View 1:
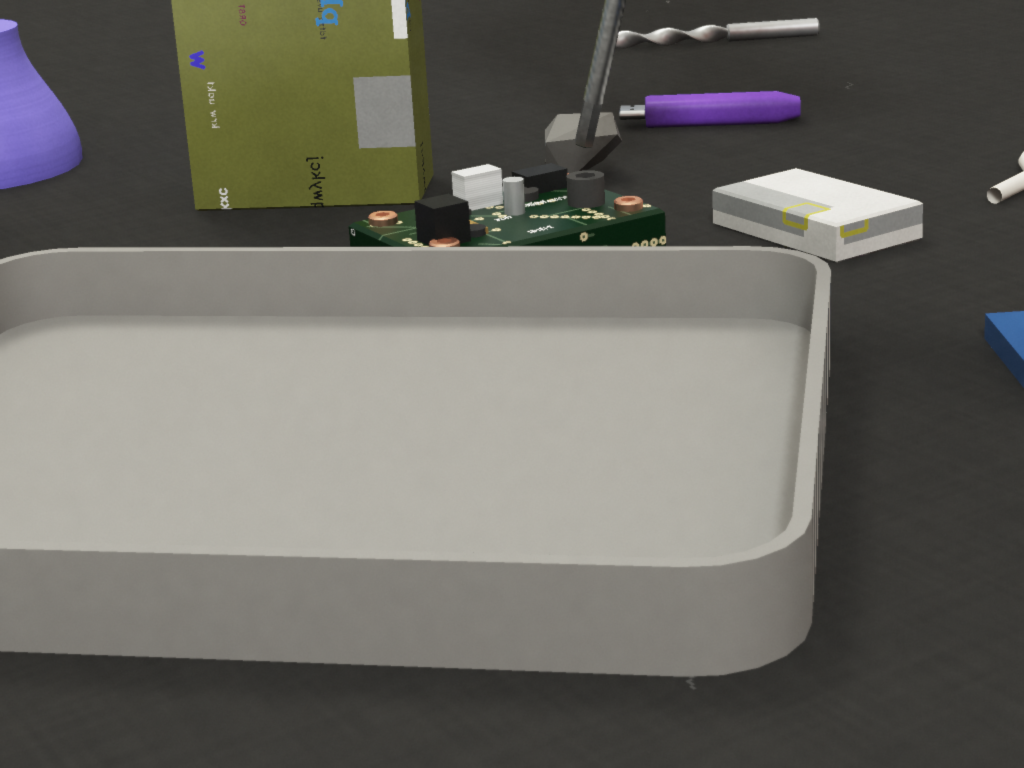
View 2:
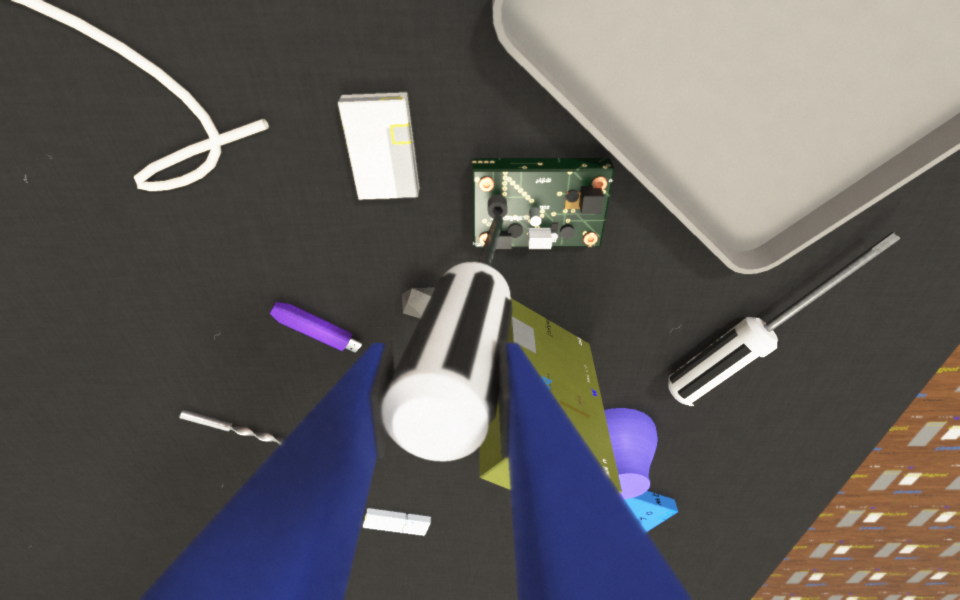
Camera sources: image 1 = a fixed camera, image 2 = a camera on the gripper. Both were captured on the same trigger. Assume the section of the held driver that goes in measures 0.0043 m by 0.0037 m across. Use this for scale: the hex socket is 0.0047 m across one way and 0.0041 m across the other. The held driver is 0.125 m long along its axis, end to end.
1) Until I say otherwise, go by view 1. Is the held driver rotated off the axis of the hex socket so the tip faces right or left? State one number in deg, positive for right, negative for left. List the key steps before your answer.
Tip at (583, 144)
30 mm back along its center line: (613, 9)
If it were straight, that would be at (577, 2)
The difference has a component of 35.6 px right
At about 4.89 px/mm, that's 35.6 / 4.89 = 7.3 mm
Its rear end leans asin(7.3 / 30) = 14° that way, so its tip points left
Answer: -14
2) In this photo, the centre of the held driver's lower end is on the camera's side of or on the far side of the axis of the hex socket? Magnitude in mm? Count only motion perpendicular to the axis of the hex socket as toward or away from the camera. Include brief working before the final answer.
View 1: tip at (583, 144), hex socket at (585, 175)
View 2: tip at (498, 220), hex socket at (497, 210)
Let g be the gap along the axis, d the offset away from view 1's camera, and s the offset to the right in view 1
s ≈ -0.1 mm
In view 1 it looks 6.5 mm out along the axis: 0.97 g + 0.25 d = 6.5
In view 2 it looks 0.0 mm across the axis (right is positive): -0.6 d - 0.8 s = 0.0
Solving: g = 6.7 mm, d = 0.1 mm
Answer: far side, 0.1 mm
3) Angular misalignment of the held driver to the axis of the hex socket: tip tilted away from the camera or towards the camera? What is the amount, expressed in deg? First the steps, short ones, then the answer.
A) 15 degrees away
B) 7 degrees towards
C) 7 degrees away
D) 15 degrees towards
If it were straight, the held driver would be seen about 76° from end-on
It's seen about 69° from end-on
Its rear end leans 76 - 69 = 7° towards the camera, so its tip points away from the camera
Answer: C
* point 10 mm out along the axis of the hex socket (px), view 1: (583, 129)
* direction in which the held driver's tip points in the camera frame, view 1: [-0.19, 0.86, 0.48]
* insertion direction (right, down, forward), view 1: [0.05, 0.93, 0.35]
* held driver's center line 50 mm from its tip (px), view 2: (482, 269)
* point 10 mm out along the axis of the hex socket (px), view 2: (498, 224)
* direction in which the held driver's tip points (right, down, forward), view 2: [0.13, -0.44, 0.89]
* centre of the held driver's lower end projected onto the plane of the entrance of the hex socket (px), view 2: (497, 211)
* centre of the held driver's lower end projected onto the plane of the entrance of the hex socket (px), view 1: (584, 175)
